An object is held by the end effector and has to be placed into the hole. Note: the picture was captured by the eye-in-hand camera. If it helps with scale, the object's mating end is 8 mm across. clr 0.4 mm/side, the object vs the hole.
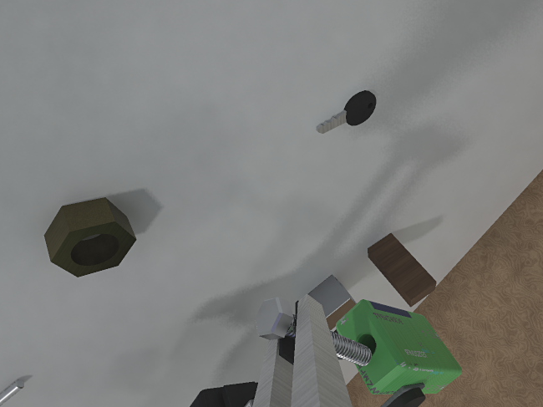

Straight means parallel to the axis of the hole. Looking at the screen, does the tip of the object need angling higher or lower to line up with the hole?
Higher
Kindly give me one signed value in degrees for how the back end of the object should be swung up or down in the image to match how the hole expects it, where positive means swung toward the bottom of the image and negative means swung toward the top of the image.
+10°
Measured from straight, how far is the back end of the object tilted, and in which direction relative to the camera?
6°, away from the camera
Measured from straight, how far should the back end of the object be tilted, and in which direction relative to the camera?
6°, toward the camera
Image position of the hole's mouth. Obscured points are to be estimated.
(365, 344)
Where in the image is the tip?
(364, 356)
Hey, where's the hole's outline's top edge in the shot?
(366, 333)
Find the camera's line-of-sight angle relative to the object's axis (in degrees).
40
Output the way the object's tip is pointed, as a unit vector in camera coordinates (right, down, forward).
[0.70, 0.47, 0.53]
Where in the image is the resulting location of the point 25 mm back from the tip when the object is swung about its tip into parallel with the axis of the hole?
(326, 352)
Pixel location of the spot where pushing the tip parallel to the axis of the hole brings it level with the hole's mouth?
(366, 356)
